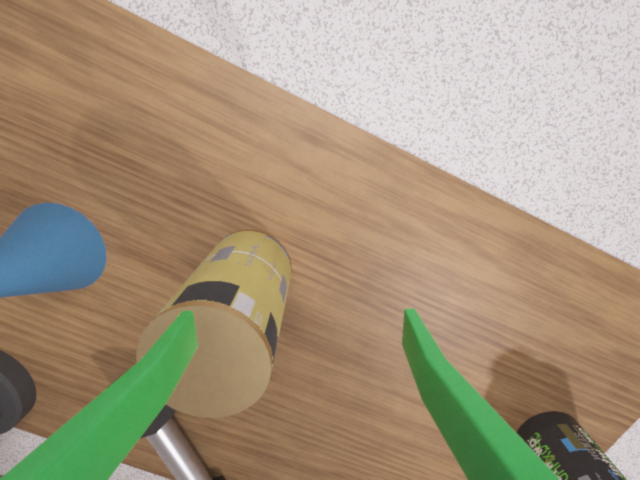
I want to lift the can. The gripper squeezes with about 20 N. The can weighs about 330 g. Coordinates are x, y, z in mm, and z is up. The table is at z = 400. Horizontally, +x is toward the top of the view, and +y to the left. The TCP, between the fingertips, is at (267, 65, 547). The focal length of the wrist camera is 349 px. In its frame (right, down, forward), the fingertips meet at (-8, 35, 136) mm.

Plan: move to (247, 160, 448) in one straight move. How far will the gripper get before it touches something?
About 36 mm

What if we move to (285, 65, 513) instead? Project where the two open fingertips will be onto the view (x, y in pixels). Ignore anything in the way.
(216, 254) and (390, 252)

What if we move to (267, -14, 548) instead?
(399, 332) and (611, 330)
